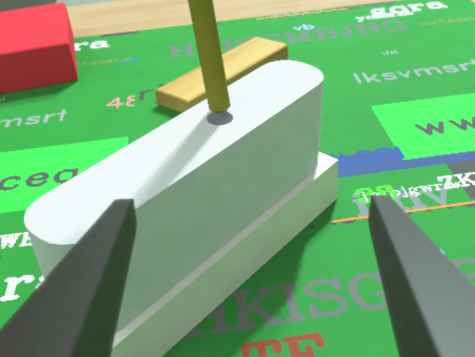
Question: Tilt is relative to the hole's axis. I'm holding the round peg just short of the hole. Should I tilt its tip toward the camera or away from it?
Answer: Away from the camera.
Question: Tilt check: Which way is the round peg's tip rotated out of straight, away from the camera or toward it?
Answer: The tip is rotated 5° toward the camera.
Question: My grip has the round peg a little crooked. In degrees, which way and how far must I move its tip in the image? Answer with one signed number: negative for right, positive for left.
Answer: 6°
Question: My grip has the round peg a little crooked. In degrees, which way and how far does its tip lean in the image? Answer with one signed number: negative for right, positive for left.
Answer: -6°
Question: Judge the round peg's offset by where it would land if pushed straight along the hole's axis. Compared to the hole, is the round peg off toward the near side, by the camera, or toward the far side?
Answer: Toward the far side, 3.4 mm.
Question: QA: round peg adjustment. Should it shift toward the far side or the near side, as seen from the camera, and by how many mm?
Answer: Near side, 3.4 mm
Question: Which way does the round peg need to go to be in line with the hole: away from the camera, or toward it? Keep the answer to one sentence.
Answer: It needs to go toward the camera.
